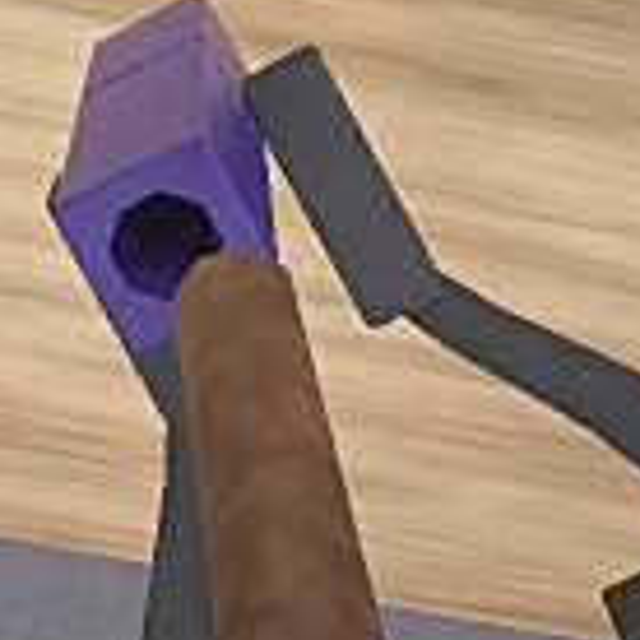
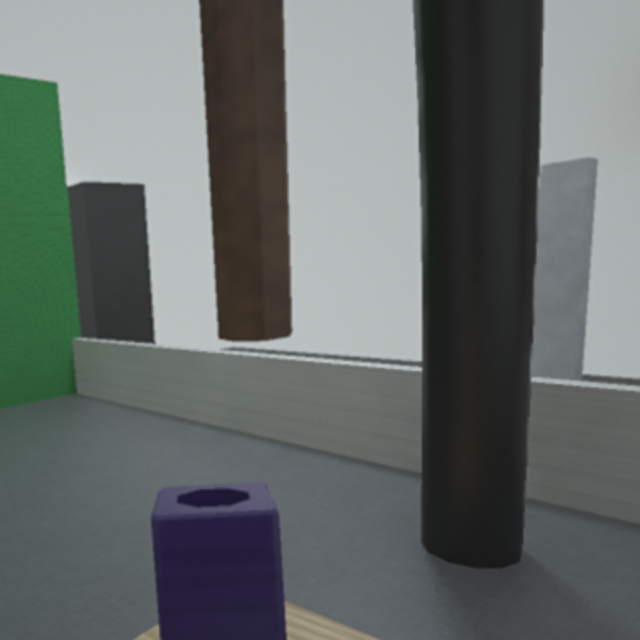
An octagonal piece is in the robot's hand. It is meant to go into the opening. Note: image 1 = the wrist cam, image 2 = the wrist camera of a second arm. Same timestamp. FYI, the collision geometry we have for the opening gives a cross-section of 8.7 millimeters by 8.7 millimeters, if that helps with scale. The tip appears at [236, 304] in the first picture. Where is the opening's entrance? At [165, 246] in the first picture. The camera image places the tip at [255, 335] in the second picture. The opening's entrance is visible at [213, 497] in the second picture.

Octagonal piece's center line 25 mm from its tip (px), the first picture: [286, 562]
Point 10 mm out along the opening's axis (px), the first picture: [162, 298]
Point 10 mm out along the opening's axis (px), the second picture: [207, 414]
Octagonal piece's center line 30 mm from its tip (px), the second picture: [243, 56]
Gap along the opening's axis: 19 mm
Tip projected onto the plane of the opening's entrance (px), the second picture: [265, 493]
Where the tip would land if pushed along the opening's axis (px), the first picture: [231, 205]

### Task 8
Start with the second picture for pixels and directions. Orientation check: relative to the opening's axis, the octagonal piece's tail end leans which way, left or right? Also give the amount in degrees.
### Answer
Right, 1°

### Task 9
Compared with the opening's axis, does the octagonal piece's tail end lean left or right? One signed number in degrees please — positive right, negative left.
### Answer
+1

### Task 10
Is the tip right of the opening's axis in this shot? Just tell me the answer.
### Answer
Yes

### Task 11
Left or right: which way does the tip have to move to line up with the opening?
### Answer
Left

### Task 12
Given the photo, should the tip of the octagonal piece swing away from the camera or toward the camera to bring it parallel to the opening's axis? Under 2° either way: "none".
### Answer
Toward

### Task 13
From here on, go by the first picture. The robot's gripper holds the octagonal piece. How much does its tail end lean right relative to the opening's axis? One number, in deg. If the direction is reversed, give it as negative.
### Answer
+5

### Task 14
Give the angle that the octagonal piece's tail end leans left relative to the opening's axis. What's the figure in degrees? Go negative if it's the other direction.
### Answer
-5
